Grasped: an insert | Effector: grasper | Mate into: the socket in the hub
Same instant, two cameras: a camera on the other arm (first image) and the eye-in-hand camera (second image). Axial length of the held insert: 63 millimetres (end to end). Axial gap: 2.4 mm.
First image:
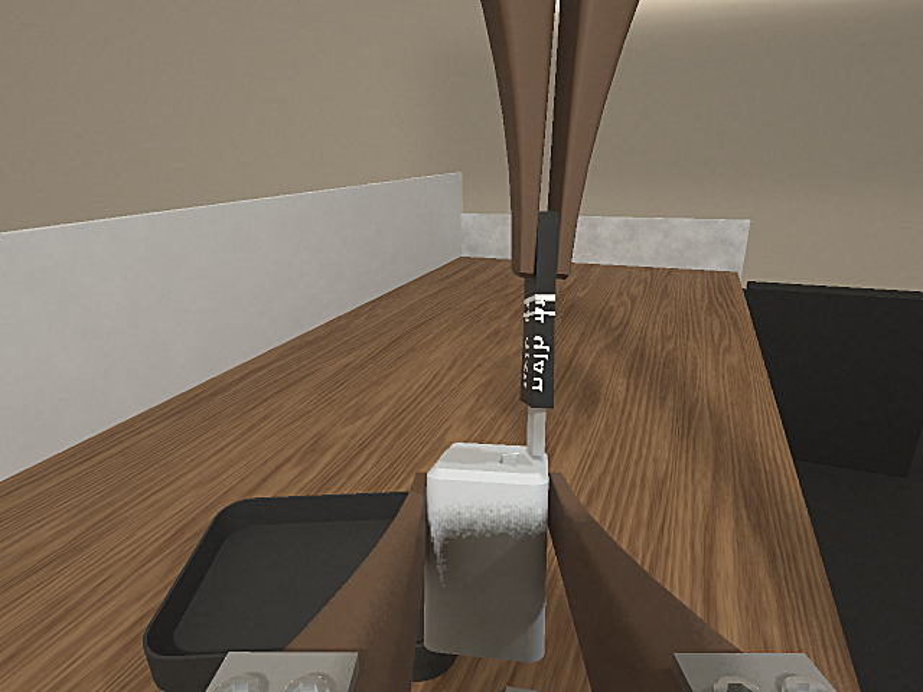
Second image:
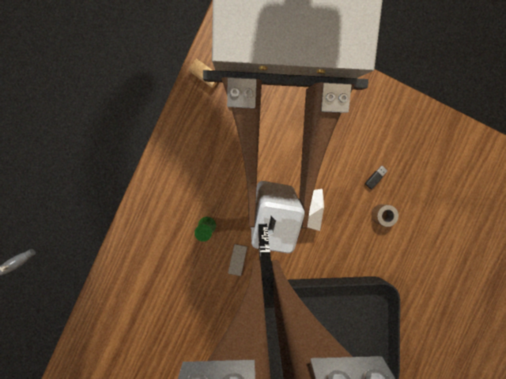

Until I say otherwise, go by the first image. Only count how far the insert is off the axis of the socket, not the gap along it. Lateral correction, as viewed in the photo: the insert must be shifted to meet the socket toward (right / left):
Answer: Left

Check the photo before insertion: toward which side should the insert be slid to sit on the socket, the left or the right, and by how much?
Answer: The left, 6.8 mm

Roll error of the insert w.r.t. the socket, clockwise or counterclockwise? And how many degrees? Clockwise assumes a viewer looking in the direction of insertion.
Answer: 12.3 deg counterclockwise

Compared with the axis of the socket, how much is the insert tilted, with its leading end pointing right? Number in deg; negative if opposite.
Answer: -0.3

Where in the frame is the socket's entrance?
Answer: (509,459)

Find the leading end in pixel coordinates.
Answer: (534,451)

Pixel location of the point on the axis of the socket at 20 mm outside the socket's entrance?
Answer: (510,386)

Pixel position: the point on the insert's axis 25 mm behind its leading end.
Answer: (537,360)

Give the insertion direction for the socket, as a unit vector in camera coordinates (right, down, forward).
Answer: [-0.02, 1.00, 0.03]

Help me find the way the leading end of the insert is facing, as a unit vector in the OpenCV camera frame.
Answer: [-0.03, 1.00, 0.00]

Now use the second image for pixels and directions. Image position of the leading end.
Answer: (261,226)

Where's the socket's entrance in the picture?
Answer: (271,226)

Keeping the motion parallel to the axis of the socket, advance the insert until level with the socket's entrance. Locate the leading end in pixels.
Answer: (261,224)

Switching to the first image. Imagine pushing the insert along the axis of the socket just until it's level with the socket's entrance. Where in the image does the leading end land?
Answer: (534,460)
